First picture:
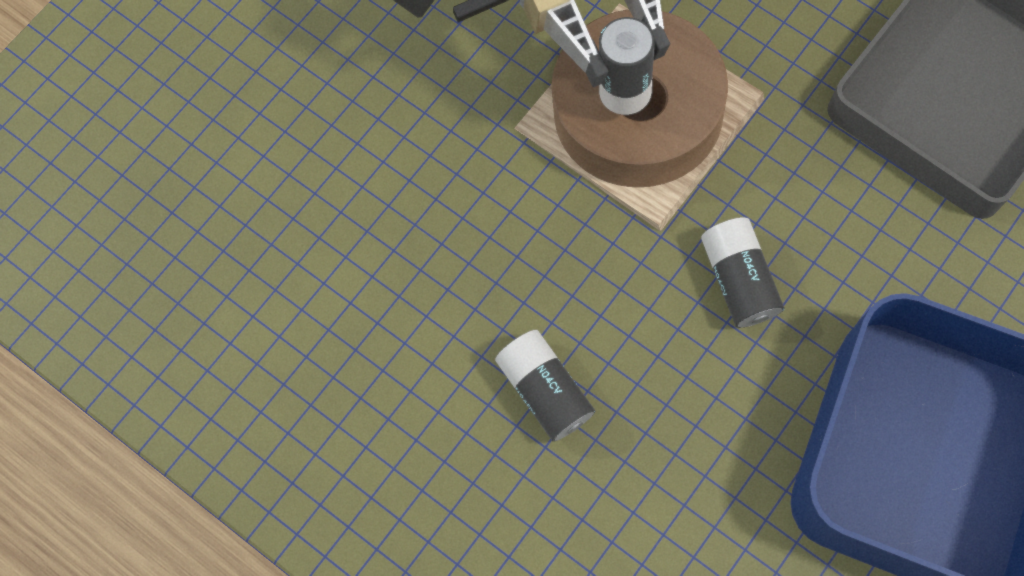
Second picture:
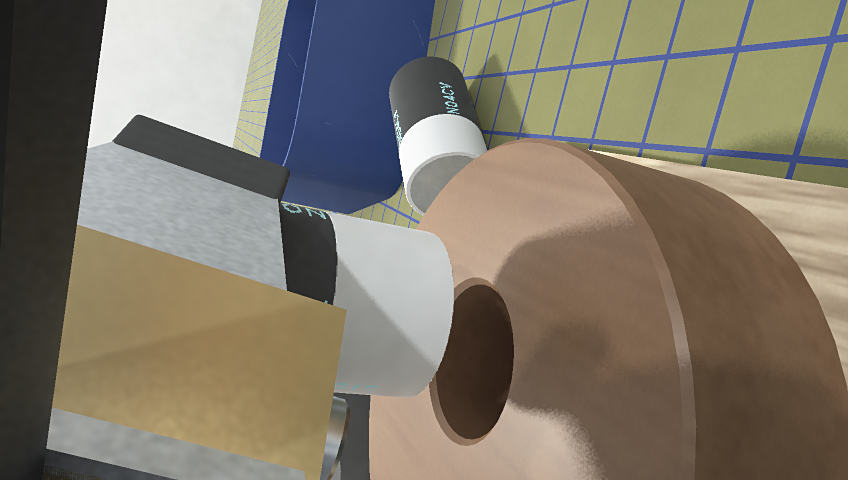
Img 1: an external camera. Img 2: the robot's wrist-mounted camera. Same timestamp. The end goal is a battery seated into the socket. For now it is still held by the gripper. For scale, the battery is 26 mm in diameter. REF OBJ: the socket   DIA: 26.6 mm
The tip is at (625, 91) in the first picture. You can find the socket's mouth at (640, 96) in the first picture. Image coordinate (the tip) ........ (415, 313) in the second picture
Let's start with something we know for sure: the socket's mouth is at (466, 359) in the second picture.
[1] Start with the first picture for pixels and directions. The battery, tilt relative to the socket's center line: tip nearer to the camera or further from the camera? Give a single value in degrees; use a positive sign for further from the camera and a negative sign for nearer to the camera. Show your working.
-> Tip at (625, 91)
50 mm back along its center line: (626, 41)
If it were straight, that would be at (626, 39)
The difference has a component of 1.1 px nearer to the camera
At about 1.88 px/mm, that's 1.1 / 1.88 = 0.6 mm
Its back end leans asin(0.6 / 50) = 1° that way, so its tip points further from the camera
So: 1
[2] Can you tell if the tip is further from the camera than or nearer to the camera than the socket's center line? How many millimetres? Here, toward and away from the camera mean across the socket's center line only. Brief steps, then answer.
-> The first picture: tip at (625, 91), socket at (640, 96)
The second picture: tip at (415, 313), socket at (466, 359)
Let g be the gap along the axis, d the offset away from the first picture's camera, and s the offset to the right in the first picture
s ≈ -7.6 mm
In the first picture it looks 2.4 mm out along the axis: 0.47 g + 0.88 d + 0.01 s = 2.4
In the second picture it looks 8.6 mm out along the axis: 0.86 g - 0.13 d + 0.49 s = 8.6
Solving: g = 13.7 mm, d = -4.5 mm
So: 4.5 mm nearer
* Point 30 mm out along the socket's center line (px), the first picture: (641, 67)
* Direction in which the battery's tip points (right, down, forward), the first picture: [0.07, 0.33, 0.94]
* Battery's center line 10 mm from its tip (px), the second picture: (355, 305)
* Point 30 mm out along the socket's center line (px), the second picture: (297, 343)
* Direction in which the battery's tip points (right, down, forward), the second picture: [0.89, 0.17, 0.43]
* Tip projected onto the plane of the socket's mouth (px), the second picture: (488, 322)
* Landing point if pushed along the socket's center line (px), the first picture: (625, 104)
